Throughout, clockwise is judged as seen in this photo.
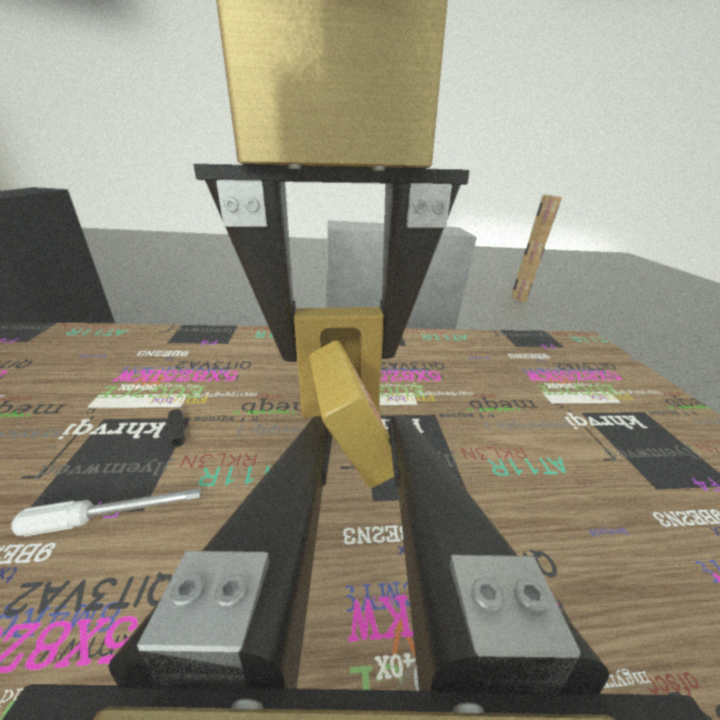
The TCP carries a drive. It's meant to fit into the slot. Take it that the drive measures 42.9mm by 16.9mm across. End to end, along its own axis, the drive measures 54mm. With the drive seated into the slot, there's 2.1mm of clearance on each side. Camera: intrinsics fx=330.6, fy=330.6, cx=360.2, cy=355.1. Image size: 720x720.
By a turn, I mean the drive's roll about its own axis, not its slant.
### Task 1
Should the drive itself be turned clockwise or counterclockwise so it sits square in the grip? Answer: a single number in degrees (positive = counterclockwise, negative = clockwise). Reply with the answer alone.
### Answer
-26

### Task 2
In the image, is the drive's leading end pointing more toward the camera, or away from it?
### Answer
away
